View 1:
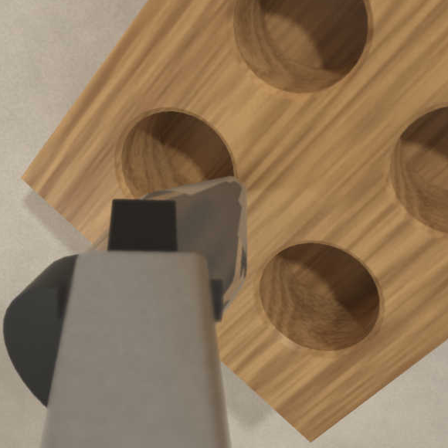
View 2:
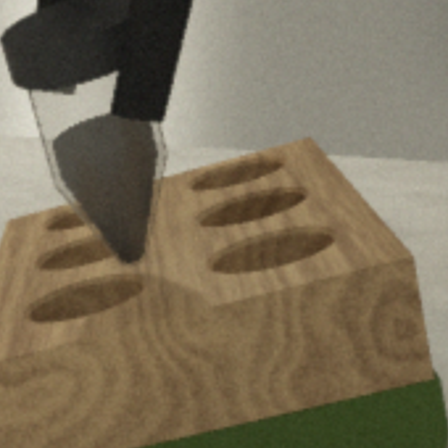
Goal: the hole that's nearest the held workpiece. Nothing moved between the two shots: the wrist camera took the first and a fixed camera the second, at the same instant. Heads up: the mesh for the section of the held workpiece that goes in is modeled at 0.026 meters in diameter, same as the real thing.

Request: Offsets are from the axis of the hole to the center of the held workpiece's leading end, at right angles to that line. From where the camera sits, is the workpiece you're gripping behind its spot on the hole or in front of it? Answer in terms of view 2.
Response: Behind
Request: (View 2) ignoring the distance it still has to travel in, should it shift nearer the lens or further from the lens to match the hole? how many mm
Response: nearer the lens, 7.4 mm
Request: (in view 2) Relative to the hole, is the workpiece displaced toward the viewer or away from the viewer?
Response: Away from the viewer
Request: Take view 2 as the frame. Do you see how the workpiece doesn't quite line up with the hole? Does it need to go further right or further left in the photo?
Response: It needs to go further left.
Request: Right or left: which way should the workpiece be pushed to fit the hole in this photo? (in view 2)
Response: It should be pushed to the left.
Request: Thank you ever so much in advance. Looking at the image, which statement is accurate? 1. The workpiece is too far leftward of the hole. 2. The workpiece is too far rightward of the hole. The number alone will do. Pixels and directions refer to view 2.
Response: 2
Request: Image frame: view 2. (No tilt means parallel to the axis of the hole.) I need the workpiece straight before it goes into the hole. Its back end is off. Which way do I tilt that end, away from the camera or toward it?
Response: Away from the camera.
